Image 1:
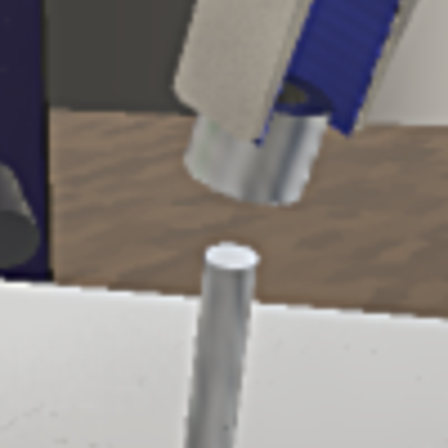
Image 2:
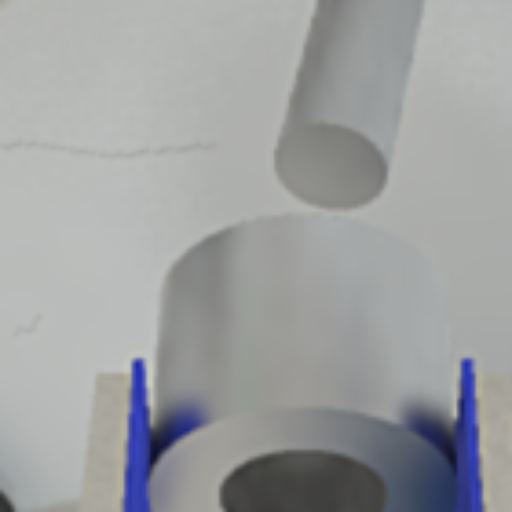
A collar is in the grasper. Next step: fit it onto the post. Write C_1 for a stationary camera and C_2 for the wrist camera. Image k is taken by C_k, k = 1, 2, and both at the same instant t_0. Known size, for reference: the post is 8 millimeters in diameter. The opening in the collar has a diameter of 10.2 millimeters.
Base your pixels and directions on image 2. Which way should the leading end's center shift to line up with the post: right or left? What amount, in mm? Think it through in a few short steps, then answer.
Leading end at [303, 304], post at [330, 167]
Gap along the axis ≈ 13.4 mm
Pushed straight on, it lands at [336, 168]
Its miss has a component of 5.5 px right
Scale that way ≈ 14.42 px/mm
Offset = 5.5 / 14.42 = 0.4 mm
Answer: 0.4 mm left
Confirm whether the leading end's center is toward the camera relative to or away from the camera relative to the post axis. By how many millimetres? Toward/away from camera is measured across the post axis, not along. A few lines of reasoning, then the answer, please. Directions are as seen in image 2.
Image 2: leading end at [303, 304], post at [330, 167]
Image 1: leading end at [242, 176], post at [231, 256]
Let g be the gap along the axis, d the offset away from image 2's camera, and s the offset to the right in image 2
s ≈ 0.4 mm
In image 2 it looks 9.0 mm out along the axis: 0.68 g + 0.74 d = 9.0
In image 1 it looks 12.1 mm out along the axis: 0.9 g - 0.35 d + 0.27 s = 12.1
Solving: g = 13.3 mm, d = -0.1 mm
Answer: 0.1 mm toward
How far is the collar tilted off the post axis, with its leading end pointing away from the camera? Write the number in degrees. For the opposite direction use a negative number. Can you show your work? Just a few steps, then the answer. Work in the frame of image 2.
If it were straight, the collar would be seen about 46° from end-on
It's seen about 52° from end-on
Its rear end leans 52 - 46 = 6° away from the camera, so its leading end points toward the camera
Answer: -6
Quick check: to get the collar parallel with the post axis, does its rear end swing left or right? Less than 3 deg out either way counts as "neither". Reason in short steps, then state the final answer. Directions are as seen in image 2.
Leading end at [303, 304]
10 mm back along its center line: [303, 433]
If it were straight, that would be at [275, 419]
The difference has a component of 30.6 px right
At about 16.35 px/mm, that's 30.6 / 16.35 = 1.9 mm
Its rear end leans asin(1.9 / 10) = 11° that way, so its leading end points left
Answer: left
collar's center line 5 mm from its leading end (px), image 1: [252, 147]
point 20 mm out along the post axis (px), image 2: [278, 378]
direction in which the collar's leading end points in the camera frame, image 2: [0.00, -0.73, 0.68]
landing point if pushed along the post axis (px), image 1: [233, 255]
